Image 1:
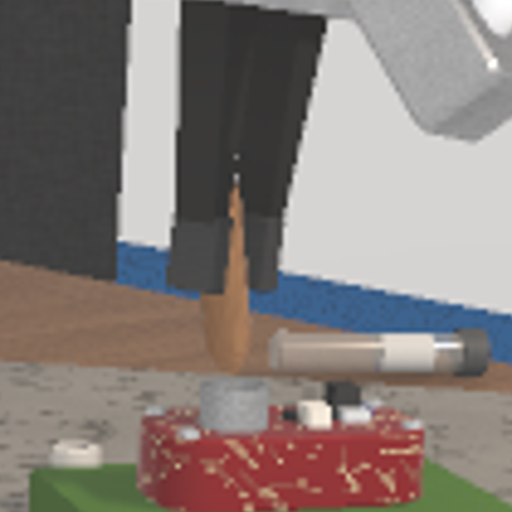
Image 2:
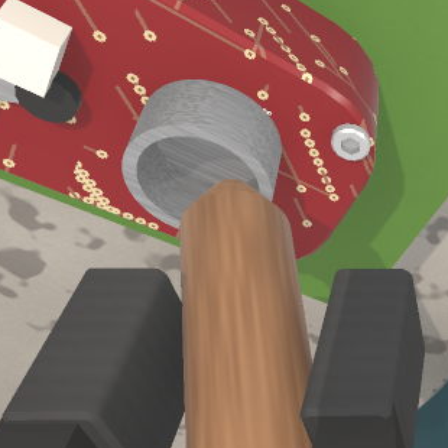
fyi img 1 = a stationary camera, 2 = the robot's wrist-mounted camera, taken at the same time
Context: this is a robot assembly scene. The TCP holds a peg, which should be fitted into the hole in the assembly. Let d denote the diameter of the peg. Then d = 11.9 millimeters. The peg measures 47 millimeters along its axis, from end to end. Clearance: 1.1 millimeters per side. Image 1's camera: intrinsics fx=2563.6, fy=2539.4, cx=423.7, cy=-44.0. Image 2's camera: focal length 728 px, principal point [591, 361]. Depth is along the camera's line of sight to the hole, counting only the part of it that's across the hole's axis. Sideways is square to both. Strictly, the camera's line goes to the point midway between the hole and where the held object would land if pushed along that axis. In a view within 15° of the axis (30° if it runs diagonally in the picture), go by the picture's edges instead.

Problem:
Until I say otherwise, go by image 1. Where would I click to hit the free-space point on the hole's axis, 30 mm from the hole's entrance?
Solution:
[242, 265]

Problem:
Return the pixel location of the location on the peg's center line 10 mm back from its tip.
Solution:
[226, 332]

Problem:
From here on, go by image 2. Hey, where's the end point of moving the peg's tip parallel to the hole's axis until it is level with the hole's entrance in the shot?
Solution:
[238, 173]

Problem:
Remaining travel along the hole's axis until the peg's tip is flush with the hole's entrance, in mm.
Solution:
4.2 mm

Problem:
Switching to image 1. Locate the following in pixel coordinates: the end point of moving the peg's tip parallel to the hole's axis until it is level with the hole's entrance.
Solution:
[229, 387]

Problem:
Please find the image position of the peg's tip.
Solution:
[230, 371]

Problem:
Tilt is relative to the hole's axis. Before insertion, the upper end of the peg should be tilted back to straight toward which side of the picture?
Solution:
Right

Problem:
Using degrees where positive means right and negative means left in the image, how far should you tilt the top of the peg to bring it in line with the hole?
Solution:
8°

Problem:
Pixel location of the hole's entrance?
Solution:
[235, 383]

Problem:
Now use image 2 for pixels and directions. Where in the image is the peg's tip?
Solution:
[233, 194]

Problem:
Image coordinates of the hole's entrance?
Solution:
[199, 184]

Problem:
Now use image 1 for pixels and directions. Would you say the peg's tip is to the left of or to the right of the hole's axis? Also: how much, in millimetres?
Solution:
1.5 mm left

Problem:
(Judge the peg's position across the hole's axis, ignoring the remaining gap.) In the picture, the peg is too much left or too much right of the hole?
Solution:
Too much left

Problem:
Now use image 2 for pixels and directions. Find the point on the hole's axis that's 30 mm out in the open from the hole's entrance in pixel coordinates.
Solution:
[145, 363]

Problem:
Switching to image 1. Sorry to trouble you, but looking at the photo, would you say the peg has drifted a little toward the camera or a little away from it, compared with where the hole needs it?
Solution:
toward

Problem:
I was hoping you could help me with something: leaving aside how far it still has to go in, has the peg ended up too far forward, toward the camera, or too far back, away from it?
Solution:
forward

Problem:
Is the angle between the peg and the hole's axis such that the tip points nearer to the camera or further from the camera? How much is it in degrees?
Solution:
8° further

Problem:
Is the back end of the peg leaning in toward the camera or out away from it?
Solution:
toward

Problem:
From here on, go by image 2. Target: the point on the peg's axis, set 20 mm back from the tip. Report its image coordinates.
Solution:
[244, 309]

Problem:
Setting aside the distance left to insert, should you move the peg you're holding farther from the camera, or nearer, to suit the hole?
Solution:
Farther
